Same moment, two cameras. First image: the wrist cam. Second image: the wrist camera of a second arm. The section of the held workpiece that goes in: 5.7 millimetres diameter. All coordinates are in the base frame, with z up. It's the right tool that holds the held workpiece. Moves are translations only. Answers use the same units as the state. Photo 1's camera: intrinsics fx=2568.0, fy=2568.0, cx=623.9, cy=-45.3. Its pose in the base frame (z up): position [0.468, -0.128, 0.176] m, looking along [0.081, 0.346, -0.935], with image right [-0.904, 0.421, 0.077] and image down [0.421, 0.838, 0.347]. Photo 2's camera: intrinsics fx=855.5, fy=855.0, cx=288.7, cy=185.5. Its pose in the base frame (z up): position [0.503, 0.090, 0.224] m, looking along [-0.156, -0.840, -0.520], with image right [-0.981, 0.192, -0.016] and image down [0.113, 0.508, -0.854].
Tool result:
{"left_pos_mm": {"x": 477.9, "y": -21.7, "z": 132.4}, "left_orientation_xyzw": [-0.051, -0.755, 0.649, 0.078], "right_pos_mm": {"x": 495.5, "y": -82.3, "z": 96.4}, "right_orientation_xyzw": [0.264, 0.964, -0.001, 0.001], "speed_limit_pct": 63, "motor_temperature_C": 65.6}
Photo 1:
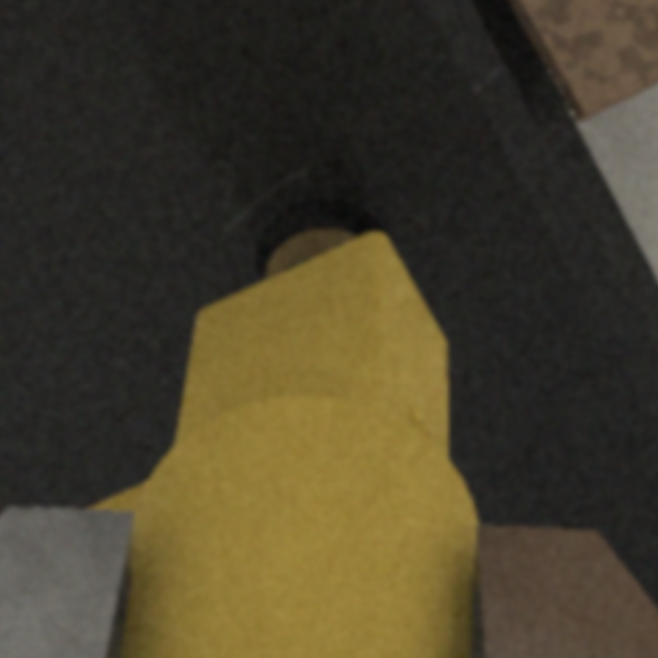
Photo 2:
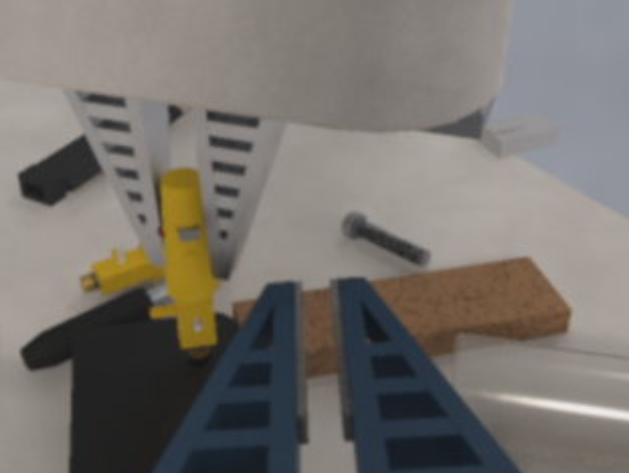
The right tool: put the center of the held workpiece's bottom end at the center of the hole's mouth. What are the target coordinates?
{"x": 495.6, "y": -82.4, "z": 94.4}
